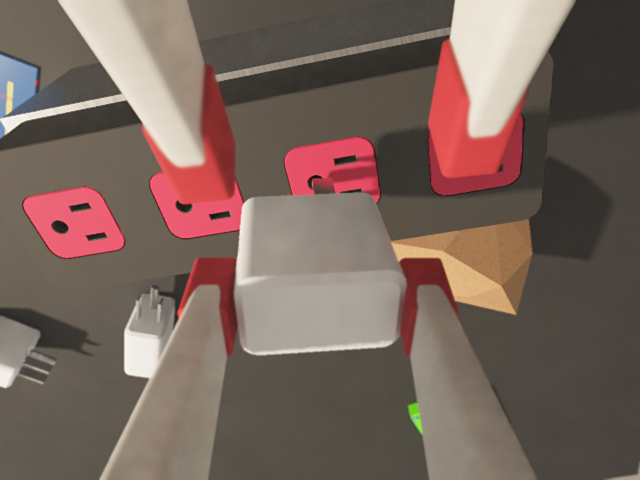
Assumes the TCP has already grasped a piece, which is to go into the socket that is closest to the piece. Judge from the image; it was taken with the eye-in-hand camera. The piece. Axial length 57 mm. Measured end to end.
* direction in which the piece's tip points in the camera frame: [-0.09, -0.55, 0.83]
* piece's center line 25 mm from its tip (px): (311, 241)
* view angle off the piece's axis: 28 deg
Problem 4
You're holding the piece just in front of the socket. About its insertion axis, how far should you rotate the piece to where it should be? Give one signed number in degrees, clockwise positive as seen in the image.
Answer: -11°
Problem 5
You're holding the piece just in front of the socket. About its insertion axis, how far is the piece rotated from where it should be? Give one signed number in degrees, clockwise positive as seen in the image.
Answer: +11°
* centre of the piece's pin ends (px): (305, 198)
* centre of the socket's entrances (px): (333, 179)
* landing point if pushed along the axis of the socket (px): (306, 181)
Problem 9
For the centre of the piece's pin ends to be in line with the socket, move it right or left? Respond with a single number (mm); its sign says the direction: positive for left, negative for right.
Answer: -9.1
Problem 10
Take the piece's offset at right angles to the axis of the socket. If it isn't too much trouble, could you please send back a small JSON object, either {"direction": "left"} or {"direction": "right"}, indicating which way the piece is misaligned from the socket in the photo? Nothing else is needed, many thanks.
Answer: {"direction": "left"}
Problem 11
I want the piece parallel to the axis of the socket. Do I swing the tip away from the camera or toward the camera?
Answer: toward
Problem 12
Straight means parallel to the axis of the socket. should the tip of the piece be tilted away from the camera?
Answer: no
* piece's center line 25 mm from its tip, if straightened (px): (303, 244)
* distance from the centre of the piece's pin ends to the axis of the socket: 9.1 mm
